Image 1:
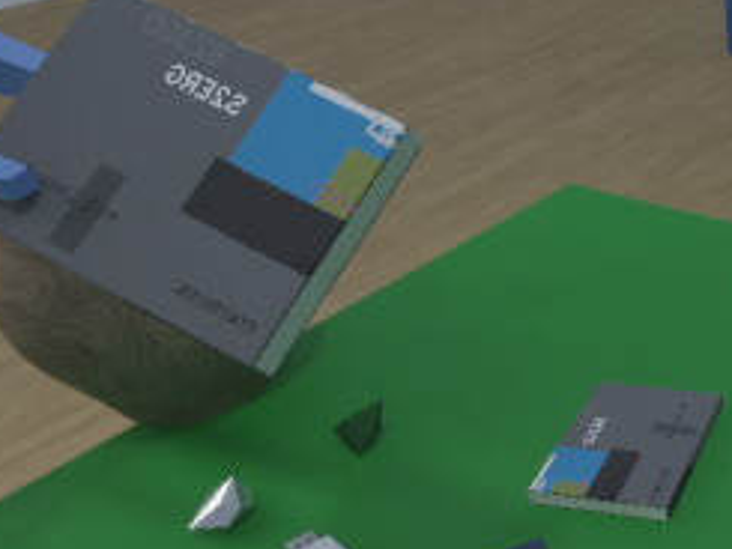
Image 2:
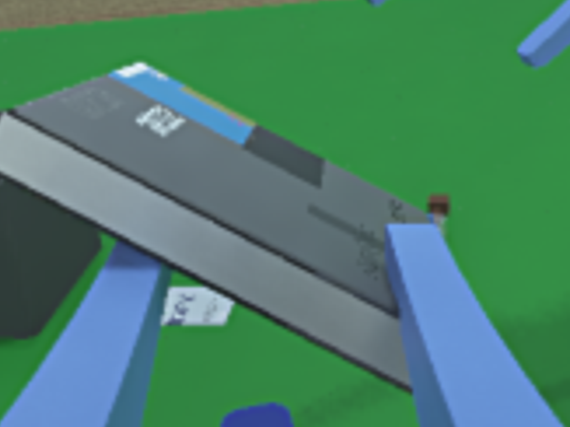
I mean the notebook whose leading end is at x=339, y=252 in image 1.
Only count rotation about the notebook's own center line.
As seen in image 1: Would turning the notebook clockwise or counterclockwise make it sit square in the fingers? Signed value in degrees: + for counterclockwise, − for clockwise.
-28
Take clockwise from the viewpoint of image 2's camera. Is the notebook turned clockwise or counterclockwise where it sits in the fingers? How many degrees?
clockwise, 28°
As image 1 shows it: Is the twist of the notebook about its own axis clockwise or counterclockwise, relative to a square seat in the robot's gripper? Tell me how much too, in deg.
counterclockwise, 28°
